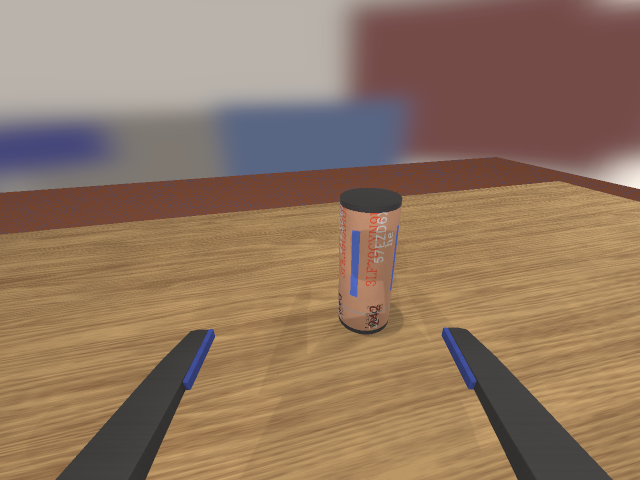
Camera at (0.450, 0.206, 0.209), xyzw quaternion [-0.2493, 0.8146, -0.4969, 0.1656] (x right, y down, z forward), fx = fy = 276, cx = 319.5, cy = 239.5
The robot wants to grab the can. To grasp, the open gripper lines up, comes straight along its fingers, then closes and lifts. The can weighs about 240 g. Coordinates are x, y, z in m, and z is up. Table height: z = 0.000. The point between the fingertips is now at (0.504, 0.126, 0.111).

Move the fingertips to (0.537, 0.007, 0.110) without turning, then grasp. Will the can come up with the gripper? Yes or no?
No
